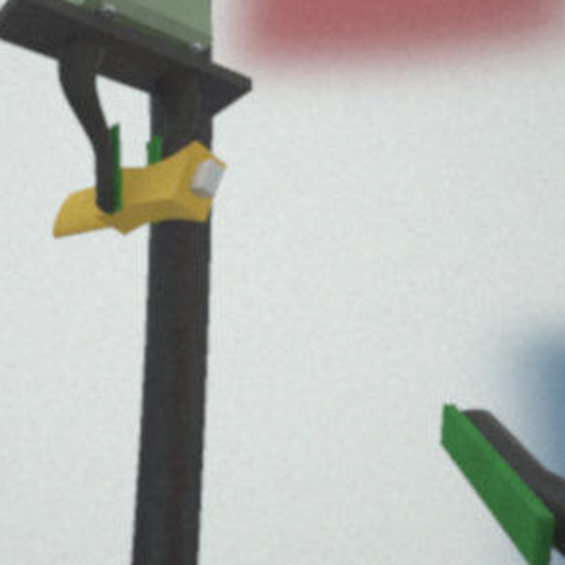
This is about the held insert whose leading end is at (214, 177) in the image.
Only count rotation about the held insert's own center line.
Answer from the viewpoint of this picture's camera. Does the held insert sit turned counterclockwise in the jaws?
No
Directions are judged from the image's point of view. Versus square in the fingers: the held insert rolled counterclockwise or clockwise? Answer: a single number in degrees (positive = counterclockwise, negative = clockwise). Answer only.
-19
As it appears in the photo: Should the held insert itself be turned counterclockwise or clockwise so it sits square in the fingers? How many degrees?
19° counterclockwise
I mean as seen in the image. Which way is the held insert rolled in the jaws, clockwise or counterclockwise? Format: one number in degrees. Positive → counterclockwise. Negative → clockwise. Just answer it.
-19
